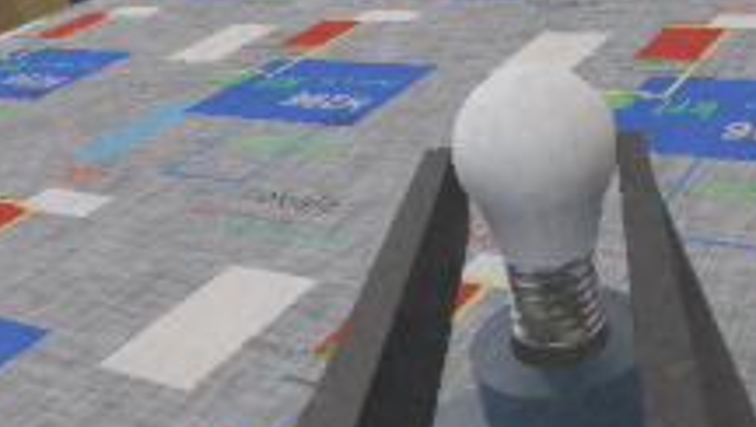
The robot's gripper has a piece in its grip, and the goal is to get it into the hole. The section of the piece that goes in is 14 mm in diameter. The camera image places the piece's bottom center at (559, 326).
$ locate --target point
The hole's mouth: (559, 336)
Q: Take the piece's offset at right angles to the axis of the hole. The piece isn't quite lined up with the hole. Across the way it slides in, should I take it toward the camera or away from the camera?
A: toward

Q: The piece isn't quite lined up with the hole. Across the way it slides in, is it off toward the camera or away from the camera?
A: away

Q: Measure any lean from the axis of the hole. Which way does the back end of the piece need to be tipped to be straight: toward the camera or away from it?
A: The back end needs to be tipped toward the camera.

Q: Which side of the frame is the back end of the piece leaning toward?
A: Right

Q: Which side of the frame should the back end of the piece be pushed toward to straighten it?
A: Left
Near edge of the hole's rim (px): (566, 367)
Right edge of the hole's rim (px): (609, 326)
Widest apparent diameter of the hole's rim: 101 px
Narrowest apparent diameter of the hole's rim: 60 px
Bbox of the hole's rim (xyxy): [510, 306, 609, 369]
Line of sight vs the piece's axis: 58°
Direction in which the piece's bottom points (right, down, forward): [0.10, 0.89, 0.45]

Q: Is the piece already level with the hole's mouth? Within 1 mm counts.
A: Yes
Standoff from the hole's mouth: 0.7 mm
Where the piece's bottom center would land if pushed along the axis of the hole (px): (560, 329)
